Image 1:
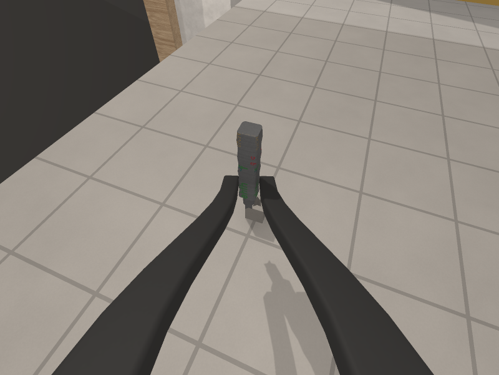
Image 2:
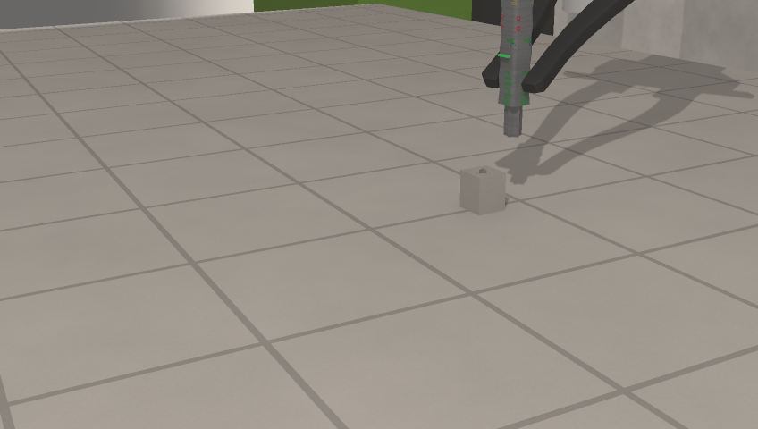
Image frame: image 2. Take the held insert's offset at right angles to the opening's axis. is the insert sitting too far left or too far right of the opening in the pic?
too far right

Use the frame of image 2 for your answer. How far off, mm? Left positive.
-9.2 mm

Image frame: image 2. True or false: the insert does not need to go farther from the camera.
True

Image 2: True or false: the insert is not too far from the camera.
False

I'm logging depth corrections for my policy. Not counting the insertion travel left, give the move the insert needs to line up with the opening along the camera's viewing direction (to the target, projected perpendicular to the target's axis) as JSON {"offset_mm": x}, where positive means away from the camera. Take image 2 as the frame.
{"offset_mm": -5.3}
